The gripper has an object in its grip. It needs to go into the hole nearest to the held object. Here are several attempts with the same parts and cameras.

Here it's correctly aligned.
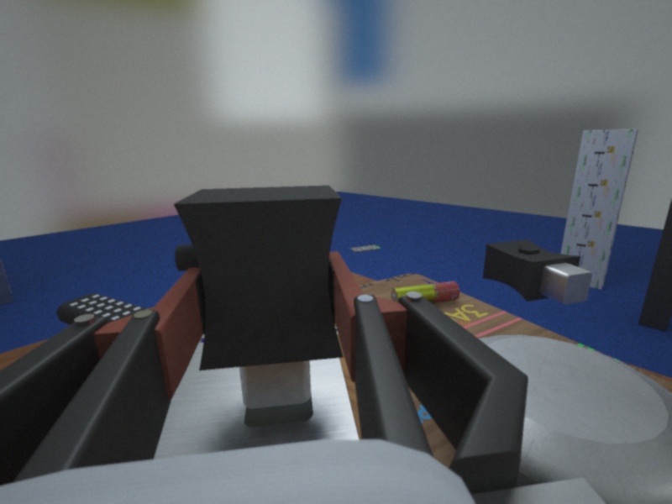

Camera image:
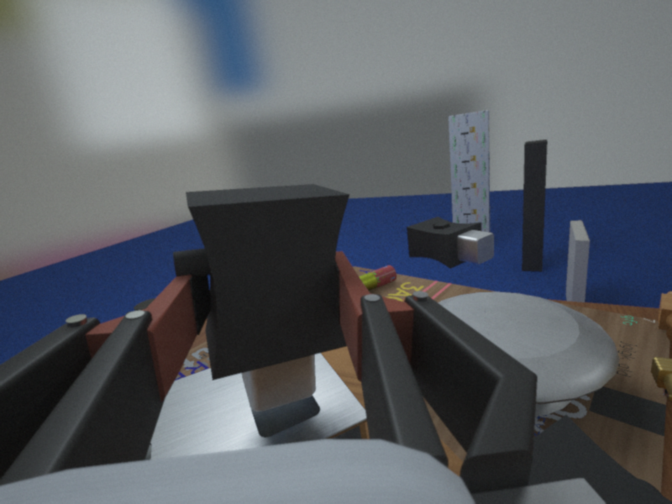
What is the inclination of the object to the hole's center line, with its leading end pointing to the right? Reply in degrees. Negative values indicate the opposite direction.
-7
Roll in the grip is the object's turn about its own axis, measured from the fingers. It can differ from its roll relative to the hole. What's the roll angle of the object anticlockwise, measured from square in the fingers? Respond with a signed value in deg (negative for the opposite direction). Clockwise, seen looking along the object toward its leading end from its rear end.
+16

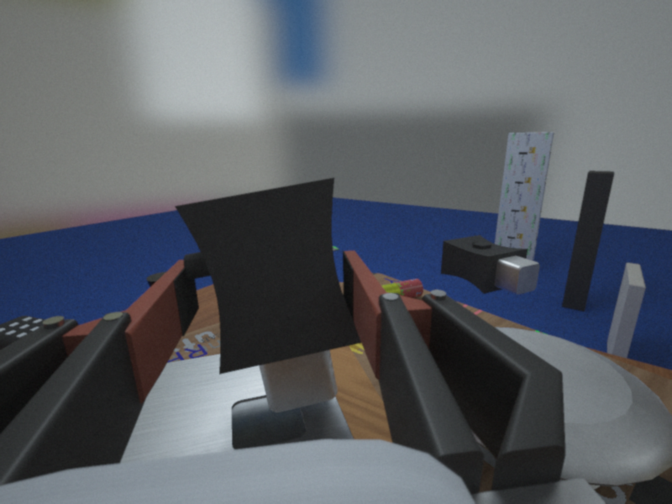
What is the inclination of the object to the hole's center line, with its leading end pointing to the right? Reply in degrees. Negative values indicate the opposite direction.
+8
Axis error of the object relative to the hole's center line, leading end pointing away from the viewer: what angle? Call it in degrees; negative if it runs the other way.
-8
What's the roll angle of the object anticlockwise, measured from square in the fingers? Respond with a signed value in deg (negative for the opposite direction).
-1
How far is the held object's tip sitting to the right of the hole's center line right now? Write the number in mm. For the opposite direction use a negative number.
+17.5

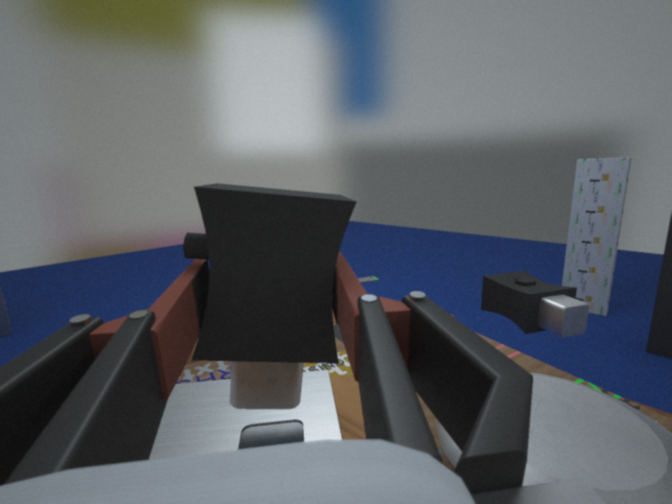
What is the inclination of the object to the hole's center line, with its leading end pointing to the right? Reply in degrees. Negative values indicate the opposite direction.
-7
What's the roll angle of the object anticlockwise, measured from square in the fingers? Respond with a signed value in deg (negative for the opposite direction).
0
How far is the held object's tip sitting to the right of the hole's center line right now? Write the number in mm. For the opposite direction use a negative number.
-0.2

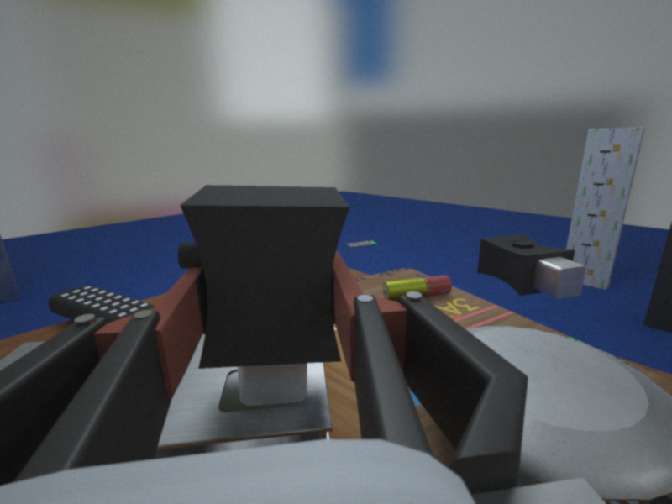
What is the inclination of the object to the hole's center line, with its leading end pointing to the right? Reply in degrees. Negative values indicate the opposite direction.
-2
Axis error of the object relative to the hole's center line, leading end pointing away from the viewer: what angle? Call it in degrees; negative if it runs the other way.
+3
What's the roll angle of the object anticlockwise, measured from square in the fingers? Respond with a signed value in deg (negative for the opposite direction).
0
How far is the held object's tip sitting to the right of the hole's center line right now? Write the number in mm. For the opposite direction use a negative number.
+9.0

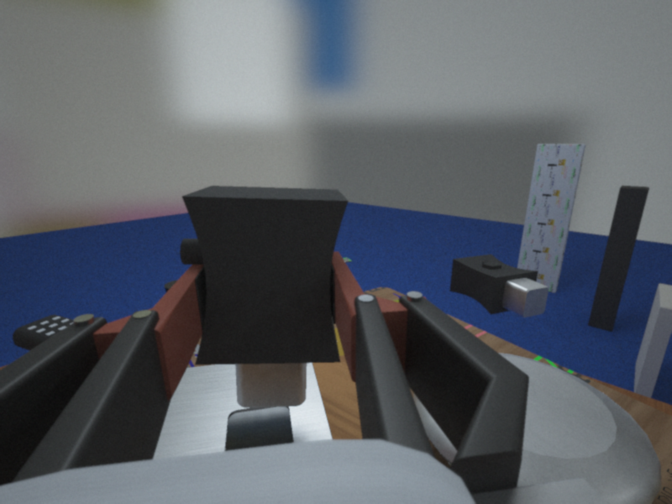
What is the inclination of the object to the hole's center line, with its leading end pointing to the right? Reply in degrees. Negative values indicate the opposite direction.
-2
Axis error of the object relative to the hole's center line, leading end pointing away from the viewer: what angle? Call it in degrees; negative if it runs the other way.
-1
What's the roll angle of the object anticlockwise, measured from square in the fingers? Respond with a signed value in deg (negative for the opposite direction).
-2
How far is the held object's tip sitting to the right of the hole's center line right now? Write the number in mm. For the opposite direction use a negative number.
+8.0

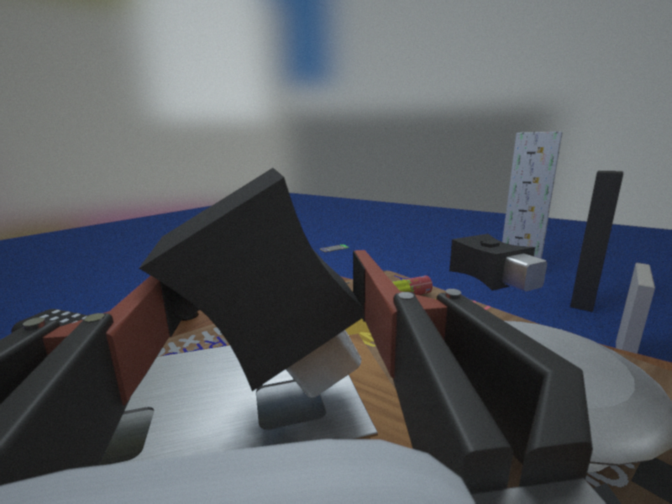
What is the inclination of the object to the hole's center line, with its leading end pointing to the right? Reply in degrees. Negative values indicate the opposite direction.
+29
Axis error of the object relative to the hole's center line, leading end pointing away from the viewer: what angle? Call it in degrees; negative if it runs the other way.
+6
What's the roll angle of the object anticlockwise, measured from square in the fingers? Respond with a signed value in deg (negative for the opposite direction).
+9
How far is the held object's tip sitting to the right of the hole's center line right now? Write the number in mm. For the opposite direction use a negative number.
+20.5

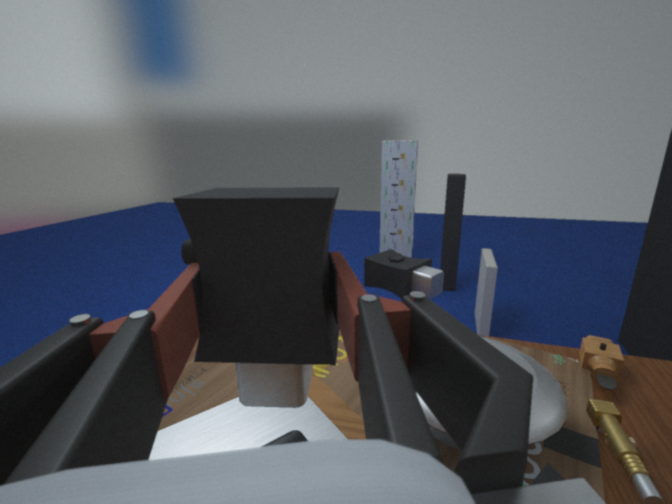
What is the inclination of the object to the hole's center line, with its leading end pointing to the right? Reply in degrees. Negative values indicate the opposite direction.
-1
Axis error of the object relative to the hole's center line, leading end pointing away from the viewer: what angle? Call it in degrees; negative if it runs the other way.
-2
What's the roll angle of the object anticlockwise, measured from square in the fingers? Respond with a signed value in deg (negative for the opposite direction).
-11
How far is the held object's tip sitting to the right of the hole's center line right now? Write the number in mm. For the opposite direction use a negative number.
-0.9
